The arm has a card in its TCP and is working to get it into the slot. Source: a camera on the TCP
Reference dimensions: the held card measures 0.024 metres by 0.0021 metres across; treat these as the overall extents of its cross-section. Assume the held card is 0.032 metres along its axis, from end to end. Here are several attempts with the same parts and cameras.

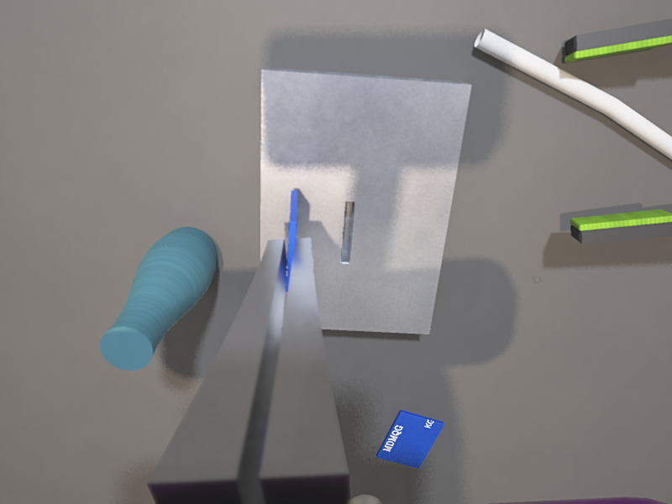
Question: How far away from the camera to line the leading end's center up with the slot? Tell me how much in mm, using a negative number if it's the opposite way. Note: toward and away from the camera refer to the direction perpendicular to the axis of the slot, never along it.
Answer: +6
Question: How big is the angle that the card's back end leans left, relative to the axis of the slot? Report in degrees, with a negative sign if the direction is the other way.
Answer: -3
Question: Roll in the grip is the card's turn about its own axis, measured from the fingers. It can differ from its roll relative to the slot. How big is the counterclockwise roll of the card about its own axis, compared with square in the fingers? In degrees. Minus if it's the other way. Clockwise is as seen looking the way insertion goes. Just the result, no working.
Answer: -8
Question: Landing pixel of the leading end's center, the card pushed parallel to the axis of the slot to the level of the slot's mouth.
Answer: (293,215)

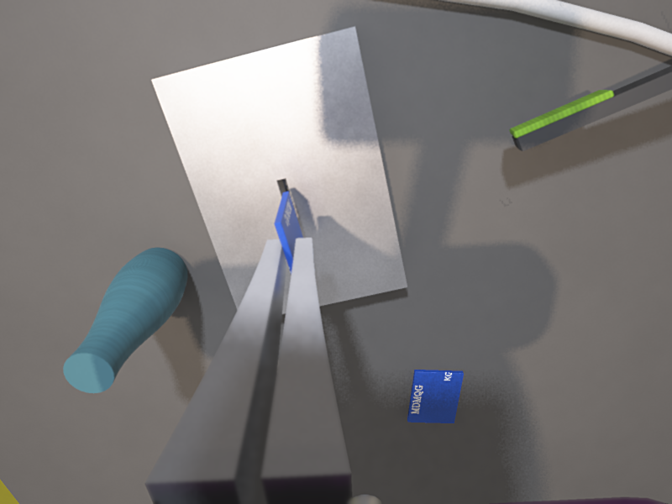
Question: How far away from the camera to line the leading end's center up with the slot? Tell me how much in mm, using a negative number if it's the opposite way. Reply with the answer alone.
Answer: 0
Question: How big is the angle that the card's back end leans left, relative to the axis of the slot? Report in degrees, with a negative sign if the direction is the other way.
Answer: 0
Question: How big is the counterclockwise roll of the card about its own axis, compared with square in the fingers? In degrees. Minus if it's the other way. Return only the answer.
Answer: +12
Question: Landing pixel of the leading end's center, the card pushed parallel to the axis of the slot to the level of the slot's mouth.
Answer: (297,213)

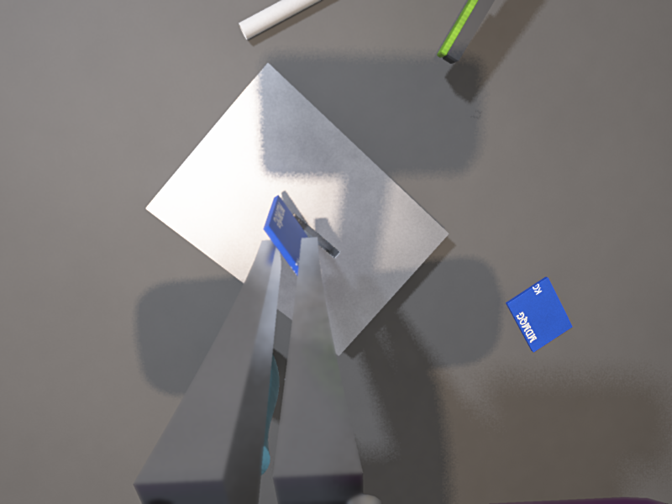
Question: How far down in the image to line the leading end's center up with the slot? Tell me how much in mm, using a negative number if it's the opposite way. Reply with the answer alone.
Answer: +9
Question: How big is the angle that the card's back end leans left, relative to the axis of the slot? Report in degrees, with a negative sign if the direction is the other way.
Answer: +9
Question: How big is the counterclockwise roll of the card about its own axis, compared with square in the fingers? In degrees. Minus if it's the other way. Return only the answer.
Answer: +29
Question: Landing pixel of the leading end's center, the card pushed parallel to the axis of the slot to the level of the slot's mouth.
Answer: (291,214)

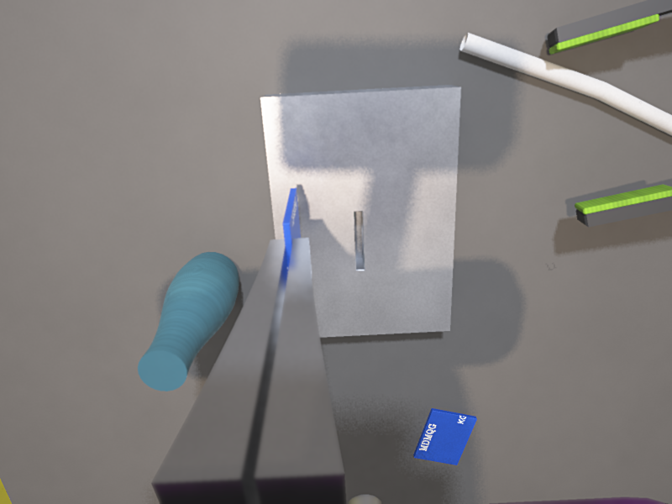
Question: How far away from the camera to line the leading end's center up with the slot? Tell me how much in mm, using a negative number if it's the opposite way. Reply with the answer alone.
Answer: +14
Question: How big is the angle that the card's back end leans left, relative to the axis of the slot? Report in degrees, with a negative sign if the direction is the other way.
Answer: 0
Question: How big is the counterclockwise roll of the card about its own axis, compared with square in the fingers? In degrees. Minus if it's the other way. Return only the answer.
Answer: 0
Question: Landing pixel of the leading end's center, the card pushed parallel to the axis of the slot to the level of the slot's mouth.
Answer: (298,208)

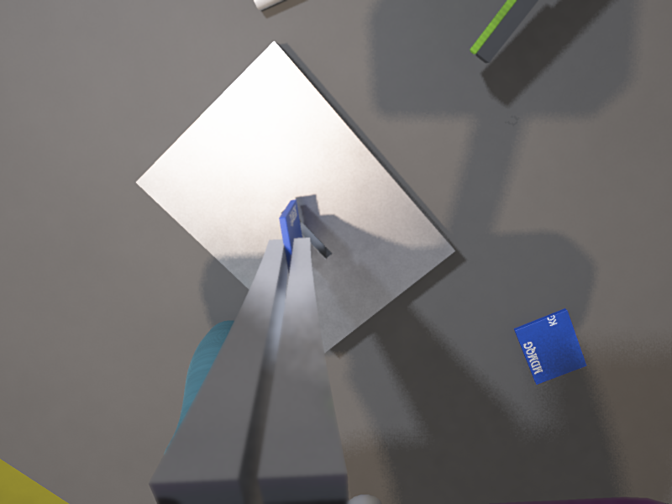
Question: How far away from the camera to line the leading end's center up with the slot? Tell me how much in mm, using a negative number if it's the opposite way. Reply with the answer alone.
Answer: +2
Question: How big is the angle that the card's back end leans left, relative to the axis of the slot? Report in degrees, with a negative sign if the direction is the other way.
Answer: +2
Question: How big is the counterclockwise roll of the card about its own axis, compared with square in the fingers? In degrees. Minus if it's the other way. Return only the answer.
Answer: +5
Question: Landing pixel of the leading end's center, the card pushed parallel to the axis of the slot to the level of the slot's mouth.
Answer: (299,225)

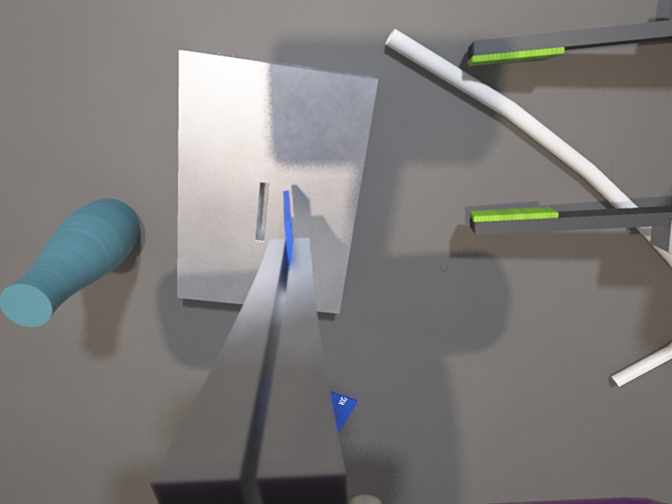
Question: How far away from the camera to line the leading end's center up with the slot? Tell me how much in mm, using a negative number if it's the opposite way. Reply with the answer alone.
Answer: +6
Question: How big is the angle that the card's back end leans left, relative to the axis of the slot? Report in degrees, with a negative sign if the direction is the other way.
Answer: -3
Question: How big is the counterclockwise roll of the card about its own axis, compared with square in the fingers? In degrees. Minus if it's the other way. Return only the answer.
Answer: 0
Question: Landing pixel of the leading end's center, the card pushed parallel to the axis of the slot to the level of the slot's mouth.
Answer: (291,203)

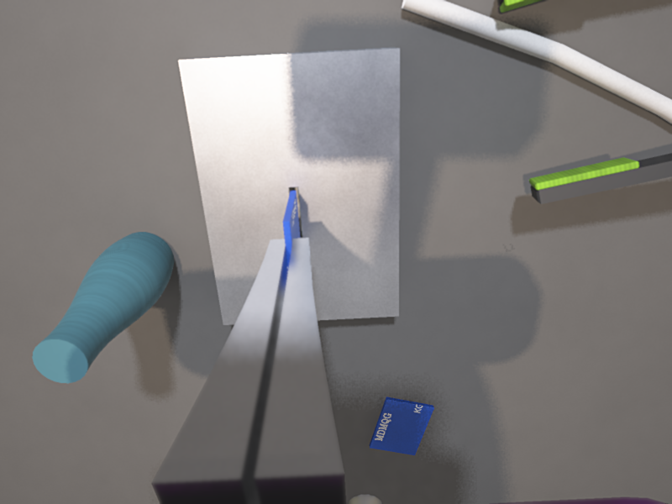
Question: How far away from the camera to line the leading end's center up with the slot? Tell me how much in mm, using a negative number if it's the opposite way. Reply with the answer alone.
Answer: 0
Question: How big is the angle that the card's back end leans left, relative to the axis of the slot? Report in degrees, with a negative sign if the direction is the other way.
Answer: 0
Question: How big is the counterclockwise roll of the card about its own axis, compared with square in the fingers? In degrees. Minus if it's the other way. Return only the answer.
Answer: 0
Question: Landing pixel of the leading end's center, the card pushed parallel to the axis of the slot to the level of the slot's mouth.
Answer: (296,220)

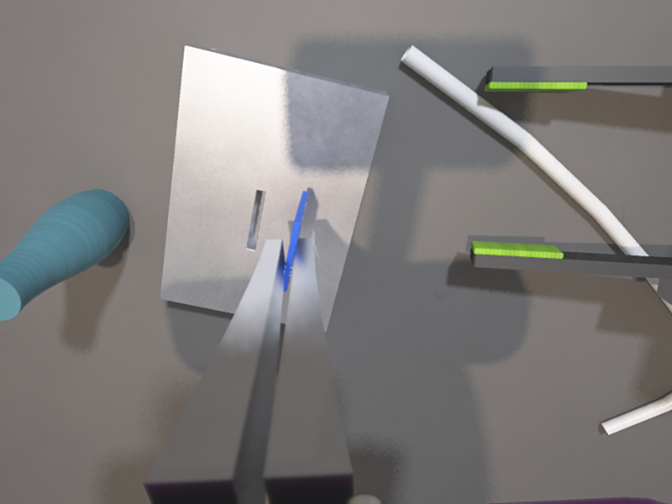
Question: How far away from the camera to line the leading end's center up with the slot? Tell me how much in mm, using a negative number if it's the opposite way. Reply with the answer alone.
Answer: +10
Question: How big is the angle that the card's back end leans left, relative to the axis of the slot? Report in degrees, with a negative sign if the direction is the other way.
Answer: +1
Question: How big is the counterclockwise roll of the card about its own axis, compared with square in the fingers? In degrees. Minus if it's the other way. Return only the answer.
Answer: -15
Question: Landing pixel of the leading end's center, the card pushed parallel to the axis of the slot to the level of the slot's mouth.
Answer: (301,211)
